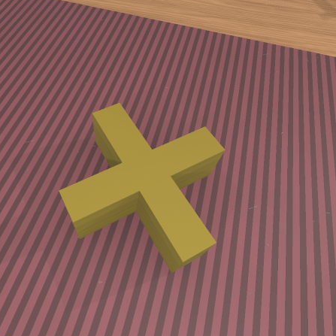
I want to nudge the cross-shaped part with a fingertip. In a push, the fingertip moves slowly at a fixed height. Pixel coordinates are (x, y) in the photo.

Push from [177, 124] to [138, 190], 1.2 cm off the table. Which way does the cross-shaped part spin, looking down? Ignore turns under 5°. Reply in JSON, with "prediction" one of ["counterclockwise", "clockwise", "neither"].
{"prediction": "neither"}
